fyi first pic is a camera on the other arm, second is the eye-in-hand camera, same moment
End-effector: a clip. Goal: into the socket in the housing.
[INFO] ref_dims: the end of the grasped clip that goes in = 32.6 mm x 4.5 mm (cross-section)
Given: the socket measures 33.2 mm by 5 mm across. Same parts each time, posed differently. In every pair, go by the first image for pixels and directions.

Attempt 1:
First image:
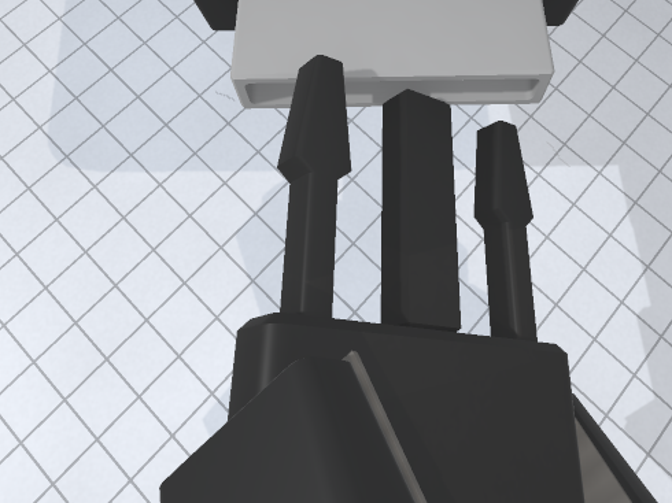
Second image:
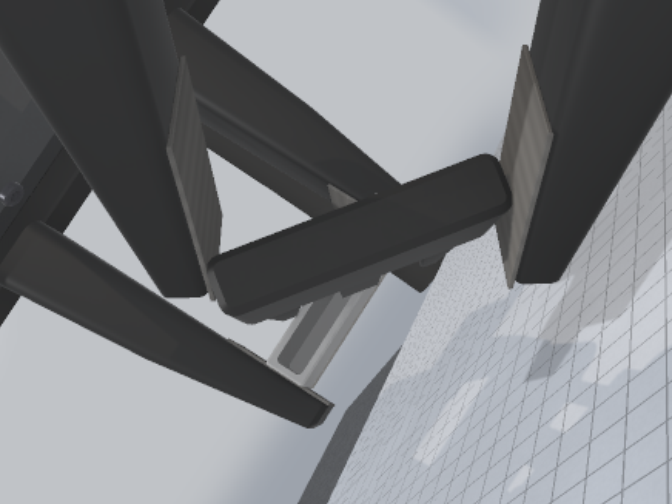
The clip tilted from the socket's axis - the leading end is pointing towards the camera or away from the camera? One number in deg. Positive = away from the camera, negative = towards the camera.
-1
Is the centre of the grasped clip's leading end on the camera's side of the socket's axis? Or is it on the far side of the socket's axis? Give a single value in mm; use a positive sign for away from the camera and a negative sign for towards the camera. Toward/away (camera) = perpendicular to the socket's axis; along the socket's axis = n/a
+1.7
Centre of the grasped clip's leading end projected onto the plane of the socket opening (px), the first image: [416, 98]

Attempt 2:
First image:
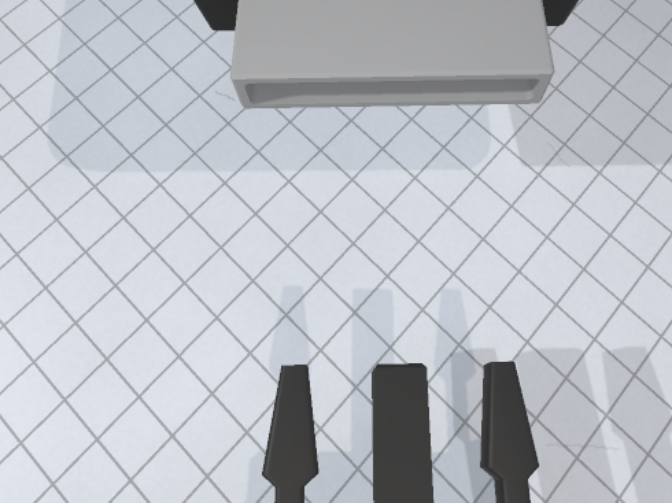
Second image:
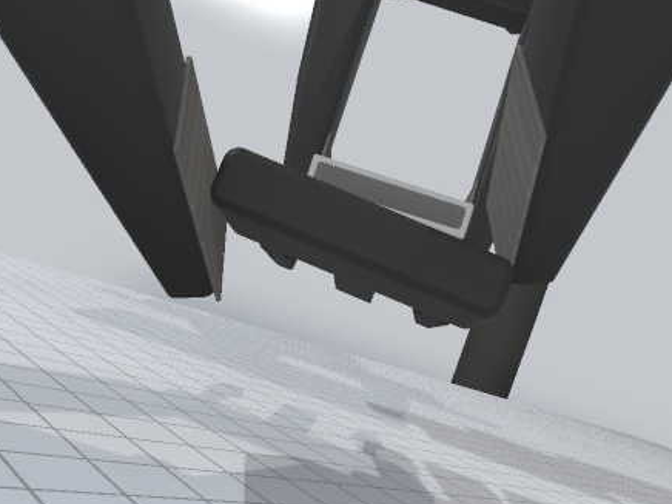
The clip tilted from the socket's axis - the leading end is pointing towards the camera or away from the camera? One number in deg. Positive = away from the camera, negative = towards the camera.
0
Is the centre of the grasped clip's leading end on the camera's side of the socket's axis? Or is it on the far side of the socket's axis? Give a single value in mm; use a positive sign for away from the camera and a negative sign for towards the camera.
+24.2
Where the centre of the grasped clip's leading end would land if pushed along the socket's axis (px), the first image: [392, 172]

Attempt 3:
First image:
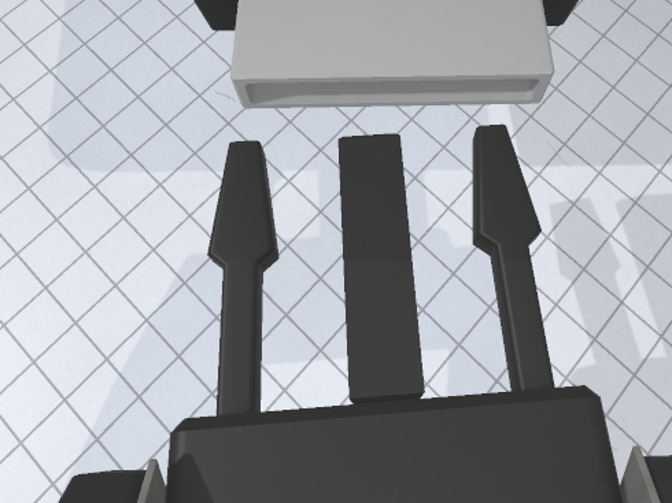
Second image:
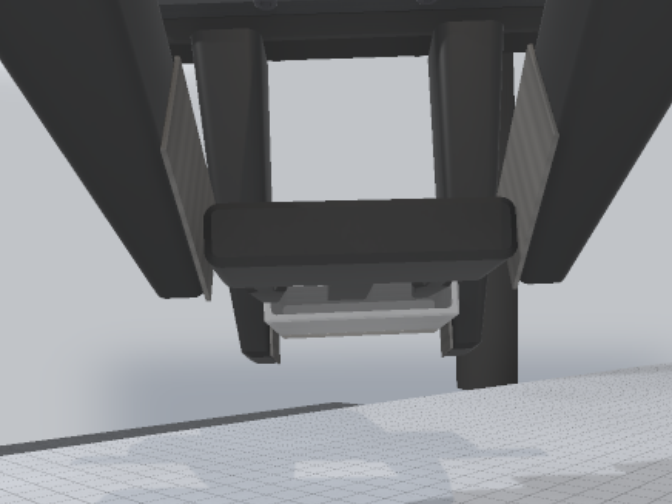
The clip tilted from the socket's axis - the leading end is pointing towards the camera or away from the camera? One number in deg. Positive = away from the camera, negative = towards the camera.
0
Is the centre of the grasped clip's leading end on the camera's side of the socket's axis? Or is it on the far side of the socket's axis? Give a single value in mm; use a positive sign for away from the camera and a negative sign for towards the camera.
-1.0
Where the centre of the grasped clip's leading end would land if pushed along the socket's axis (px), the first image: [368, 88]
